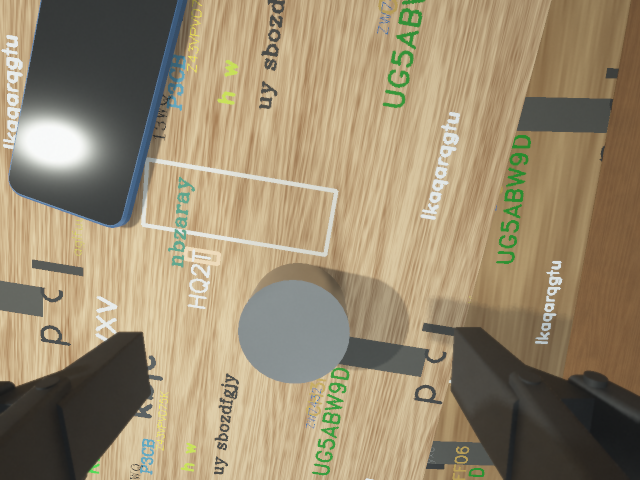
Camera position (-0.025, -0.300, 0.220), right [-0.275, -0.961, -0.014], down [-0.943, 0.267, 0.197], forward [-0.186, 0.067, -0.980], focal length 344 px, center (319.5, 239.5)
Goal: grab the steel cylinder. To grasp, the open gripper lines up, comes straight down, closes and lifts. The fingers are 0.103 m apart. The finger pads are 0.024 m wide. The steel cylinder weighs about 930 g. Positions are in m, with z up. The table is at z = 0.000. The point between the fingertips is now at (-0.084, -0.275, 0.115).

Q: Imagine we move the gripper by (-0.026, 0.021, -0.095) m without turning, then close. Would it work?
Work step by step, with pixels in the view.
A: Open fingertips: (207, 324) and (371, 322)
Their height above the table: 0.020 m
Way in: clear.
The fingers overlap it by 0.017 m from their tips.
Width at the pads: 0.064 m
Once gripped, the pads press on it head-on.
Weight: about 930 g
Center of mass: (296, 320), 0.001 m horizontally from the middle of where it's gripped
The pads can hold that.
Answer: Yes.

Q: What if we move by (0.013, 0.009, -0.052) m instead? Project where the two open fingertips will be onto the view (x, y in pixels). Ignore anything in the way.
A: (174, 286) and (389, 283)

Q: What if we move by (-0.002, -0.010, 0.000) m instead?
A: (176, 360) and (482, 357)

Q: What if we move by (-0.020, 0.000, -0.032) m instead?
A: (200, 363) and (435, 360)

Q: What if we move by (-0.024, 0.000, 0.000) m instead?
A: (172, 422) and (466, 420)

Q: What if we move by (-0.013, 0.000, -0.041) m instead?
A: (202, 339) and (425, 336)

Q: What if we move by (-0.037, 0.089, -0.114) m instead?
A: (131, 351) and (278, 349)

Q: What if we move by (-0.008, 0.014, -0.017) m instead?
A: (143, 367) and (406, 364)

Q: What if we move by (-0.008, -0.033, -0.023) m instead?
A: (258, 329) and (515, 325)
